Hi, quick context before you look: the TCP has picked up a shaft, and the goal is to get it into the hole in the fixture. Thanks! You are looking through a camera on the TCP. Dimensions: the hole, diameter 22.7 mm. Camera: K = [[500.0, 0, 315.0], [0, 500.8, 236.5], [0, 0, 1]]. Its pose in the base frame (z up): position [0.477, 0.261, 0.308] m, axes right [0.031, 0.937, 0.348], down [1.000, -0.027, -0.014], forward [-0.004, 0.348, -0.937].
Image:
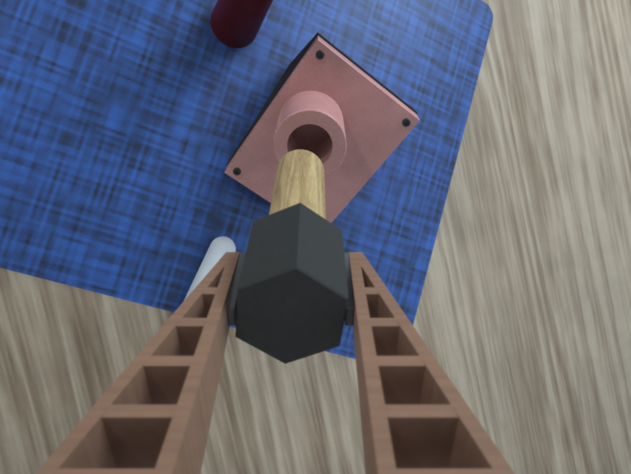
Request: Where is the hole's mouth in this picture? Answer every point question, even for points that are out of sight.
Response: (309, 146)

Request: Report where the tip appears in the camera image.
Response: (300, 170)

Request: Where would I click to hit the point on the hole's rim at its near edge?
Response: (311, 124)

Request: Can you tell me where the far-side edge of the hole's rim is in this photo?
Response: (308, 167)

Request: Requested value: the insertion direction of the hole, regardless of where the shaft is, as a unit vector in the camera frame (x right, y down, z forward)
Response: [0.01, -0.49, 0.87]

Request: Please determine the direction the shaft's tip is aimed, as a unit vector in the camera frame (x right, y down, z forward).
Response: [0.00, -0.49, 0.87]

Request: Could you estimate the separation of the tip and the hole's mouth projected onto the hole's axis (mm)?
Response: 26 mm

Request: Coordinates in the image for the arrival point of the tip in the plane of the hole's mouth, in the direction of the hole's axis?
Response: (302, 150)

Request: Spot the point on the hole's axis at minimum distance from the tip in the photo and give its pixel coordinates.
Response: (308, 166)

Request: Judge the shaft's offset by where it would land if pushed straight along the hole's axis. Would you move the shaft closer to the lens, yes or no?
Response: Yes

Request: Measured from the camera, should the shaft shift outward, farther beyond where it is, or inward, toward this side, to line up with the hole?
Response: Inward

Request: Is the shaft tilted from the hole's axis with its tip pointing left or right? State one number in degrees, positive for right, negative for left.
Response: 0

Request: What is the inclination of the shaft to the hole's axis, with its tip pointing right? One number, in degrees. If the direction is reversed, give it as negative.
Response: 0

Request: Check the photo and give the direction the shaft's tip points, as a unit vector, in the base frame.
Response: [-0.50, 0.32, -0.81]

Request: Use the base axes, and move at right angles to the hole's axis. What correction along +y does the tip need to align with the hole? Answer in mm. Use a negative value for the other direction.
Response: 3

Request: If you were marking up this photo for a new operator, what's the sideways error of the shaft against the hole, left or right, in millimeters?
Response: Left, 4 mm

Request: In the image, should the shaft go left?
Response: No

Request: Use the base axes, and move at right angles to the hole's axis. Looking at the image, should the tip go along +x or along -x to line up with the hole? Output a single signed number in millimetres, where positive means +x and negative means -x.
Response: -2

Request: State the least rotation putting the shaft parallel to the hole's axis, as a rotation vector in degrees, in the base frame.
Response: [0, 0, 0]
